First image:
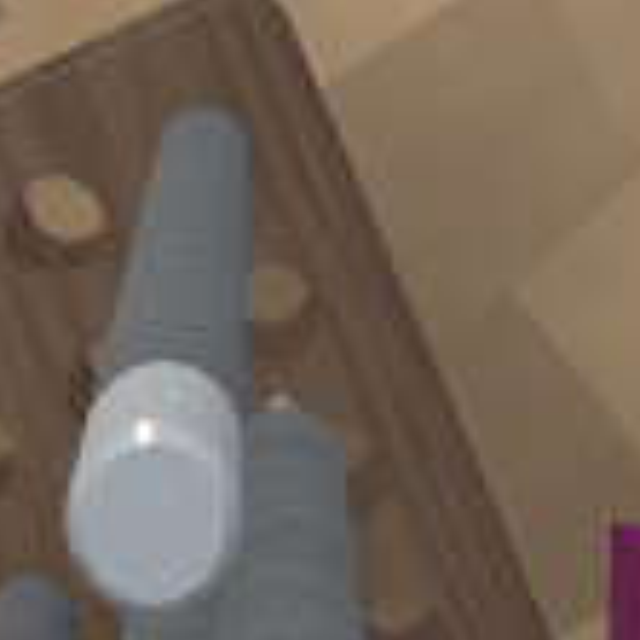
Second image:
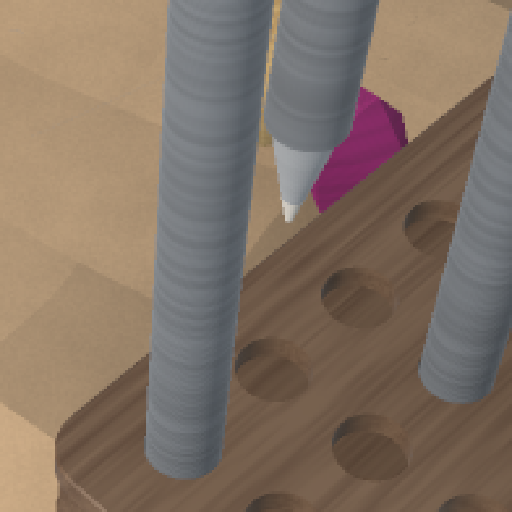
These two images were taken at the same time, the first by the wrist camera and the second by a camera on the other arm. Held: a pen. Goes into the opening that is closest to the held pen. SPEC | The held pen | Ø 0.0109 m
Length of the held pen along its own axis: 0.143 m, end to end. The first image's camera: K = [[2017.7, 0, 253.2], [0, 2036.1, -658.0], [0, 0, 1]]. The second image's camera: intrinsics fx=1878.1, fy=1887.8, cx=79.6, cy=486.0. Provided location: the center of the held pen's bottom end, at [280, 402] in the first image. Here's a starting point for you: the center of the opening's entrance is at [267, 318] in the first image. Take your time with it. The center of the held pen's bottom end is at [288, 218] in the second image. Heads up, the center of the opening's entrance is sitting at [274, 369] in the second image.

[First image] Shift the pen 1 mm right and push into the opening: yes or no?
No. That move goes the wrong way. Tilt the pen's back end 2° up in the image, pivoting on its leading end. Move the pen 1 mm left. Then push it straight in.
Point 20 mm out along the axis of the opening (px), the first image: [268, 370]
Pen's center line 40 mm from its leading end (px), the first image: [287, 580]
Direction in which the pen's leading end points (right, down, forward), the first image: [0.00, 0.16, 0.99]
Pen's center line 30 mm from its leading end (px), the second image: [321, 46]
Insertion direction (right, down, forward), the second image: [0.00, 0.53, 0.85]
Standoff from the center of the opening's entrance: 32 mm
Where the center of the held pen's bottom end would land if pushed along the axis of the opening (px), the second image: [268, 364]
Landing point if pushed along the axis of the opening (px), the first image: [277, 314]
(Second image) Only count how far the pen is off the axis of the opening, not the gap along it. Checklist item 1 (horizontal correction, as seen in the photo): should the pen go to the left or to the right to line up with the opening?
Right
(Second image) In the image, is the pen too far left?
Yes
